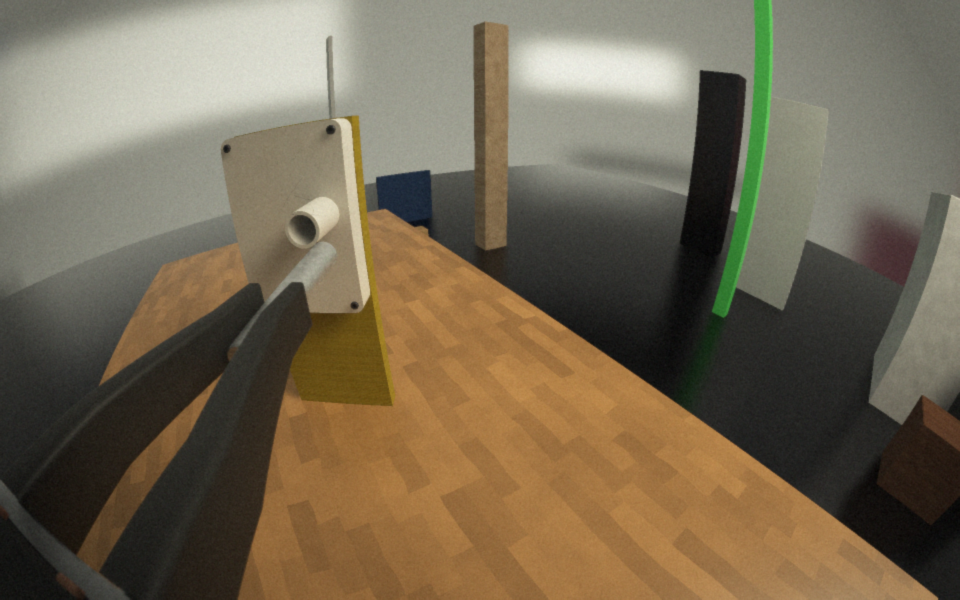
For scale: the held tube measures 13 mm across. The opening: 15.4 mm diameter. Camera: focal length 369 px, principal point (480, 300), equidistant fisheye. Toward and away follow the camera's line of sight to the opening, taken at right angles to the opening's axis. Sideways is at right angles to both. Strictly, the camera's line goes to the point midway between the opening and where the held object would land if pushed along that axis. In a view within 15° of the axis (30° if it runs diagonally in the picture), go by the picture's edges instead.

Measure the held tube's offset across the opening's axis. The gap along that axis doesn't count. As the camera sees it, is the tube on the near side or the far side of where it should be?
the near side
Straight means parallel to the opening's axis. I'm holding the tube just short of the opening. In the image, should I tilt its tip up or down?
Down
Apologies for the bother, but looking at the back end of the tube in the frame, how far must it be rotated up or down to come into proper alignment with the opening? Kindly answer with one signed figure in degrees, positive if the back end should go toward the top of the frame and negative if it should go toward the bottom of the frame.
+3°
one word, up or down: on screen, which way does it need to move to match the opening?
up
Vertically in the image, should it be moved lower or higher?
Higher
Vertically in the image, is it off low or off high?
Low
